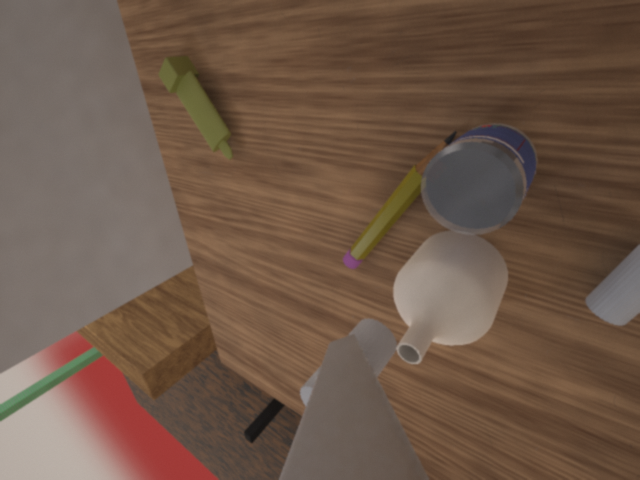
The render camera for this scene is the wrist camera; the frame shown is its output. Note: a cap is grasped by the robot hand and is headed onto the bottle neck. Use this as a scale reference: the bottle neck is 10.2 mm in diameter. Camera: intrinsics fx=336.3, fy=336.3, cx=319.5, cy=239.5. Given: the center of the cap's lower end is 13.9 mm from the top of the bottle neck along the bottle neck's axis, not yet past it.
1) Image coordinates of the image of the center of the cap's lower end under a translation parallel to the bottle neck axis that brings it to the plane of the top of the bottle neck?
(394, 313)
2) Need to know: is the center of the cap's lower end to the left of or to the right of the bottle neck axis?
Left
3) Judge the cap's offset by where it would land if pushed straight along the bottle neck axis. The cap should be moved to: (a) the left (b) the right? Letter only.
b
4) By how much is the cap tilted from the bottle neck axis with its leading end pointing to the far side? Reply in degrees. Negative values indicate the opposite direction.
-2
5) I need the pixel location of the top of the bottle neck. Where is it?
(408, 353)
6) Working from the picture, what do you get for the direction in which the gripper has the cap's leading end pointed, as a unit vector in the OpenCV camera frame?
[0.61, -0.44, 0.66]
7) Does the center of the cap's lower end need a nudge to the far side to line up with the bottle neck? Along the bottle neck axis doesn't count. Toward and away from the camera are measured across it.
Yes
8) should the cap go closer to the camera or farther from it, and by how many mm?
farther from the camera, 13.7 mm
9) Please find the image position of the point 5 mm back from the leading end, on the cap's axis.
(369, 346)
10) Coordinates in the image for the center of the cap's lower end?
(377, 336)
